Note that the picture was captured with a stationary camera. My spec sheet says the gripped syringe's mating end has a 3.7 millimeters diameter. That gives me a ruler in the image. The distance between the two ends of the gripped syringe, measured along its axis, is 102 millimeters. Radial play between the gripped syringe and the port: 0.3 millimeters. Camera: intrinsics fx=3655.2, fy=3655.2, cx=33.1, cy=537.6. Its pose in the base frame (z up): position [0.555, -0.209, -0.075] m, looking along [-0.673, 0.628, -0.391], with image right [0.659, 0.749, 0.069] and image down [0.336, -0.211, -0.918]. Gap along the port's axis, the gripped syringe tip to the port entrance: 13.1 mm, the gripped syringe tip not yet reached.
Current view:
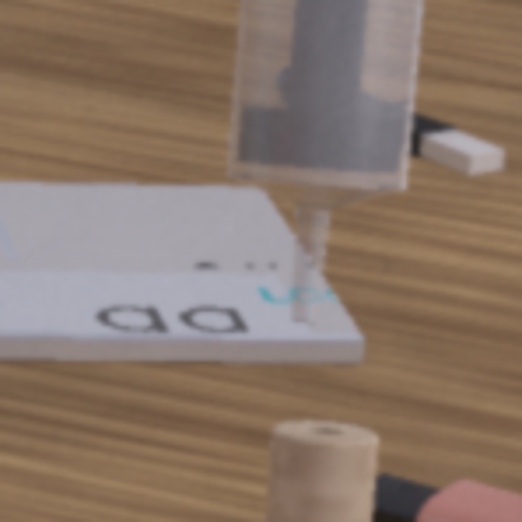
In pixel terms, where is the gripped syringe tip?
(303, 321)
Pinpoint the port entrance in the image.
(324, 431)
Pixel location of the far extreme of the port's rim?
(325, 427)
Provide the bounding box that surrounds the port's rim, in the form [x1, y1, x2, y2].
[306, 427, 343, 435]
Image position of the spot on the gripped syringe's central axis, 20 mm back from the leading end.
(319, 143)
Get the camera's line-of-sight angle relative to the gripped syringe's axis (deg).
86
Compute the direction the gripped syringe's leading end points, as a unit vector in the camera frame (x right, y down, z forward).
[-0.08, 0.99, 0.14]
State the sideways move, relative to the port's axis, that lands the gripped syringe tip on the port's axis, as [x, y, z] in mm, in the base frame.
[-0.1, 5.1, -0.6]
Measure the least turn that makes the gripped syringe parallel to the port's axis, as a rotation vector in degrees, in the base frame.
[4, 3, 0]
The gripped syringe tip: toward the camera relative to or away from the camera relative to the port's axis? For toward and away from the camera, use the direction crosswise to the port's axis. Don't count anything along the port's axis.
Toward
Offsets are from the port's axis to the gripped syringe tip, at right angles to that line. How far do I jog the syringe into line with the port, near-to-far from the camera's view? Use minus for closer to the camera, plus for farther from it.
+3.8 mm
